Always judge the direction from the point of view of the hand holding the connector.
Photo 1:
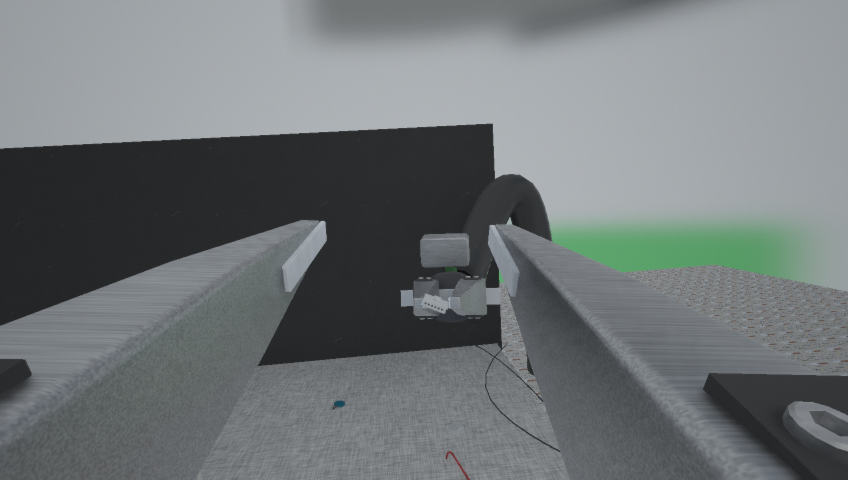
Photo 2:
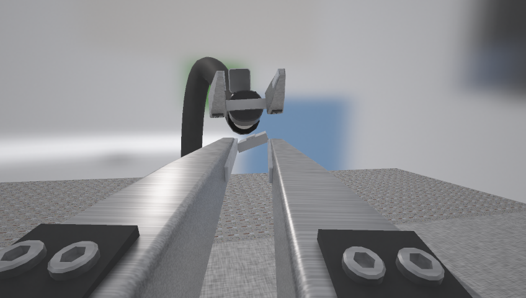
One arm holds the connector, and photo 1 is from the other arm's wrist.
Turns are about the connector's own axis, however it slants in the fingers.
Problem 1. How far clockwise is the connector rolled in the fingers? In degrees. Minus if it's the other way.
-22.3
